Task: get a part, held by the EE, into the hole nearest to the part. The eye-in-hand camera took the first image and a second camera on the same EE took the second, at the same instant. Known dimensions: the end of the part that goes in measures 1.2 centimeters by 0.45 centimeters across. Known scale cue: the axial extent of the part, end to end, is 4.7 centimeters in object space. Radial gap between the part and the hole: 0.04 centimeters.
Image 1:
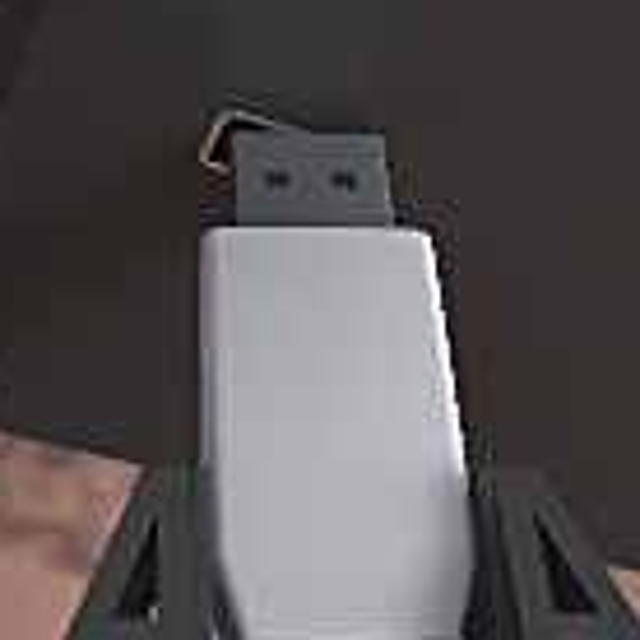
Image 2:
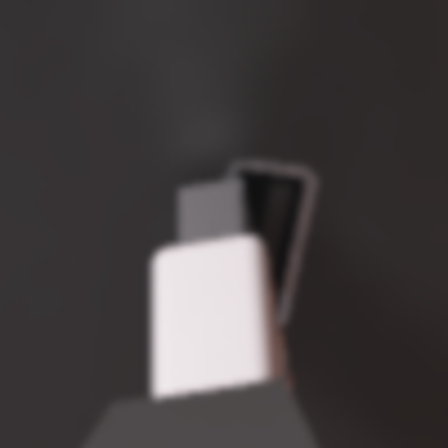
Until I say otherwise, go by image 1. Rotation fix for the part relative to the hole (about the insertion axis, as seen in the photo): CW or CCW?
CW
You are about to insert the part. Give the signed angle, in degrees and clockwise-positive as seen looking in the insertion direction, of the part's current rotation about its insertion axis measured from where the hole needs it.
-19.8°
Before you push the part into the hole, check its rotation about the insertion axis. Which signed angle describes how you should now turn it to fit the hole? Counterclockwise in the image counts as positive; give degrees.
-19.8°
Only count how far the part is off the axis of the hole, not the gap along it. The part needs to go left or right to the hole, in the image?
Left
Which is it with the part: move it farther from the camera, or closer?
Move it farther from the camera, 2 mm.
